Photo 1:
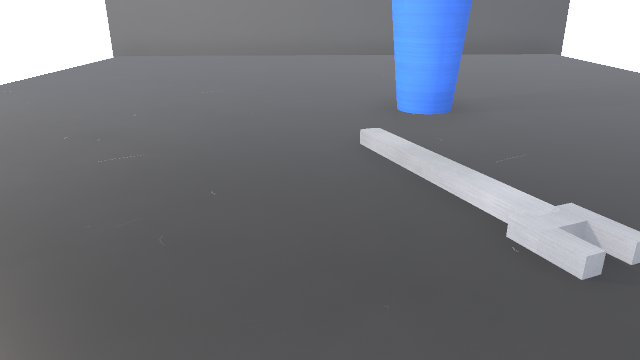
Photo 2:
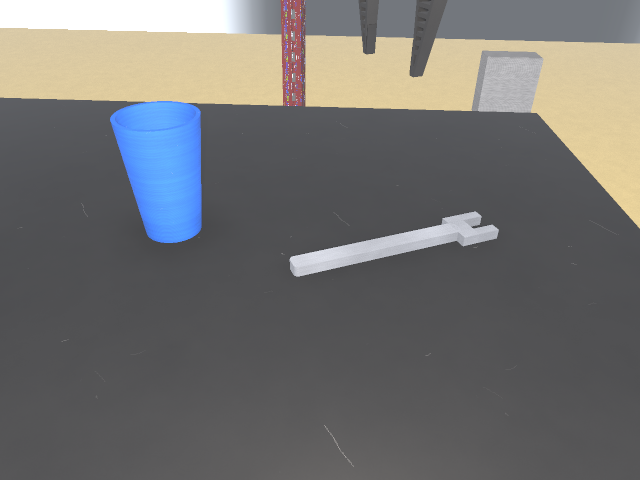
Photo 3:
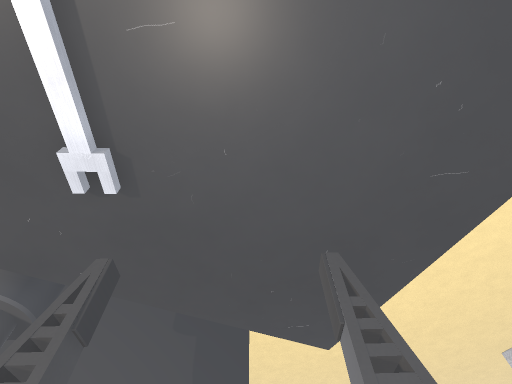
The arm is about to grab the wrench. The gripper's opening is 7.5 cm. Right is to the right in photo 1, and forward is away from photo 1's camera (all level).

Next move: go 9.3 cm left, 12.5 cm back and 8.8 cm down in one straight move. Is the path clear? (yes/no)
yes
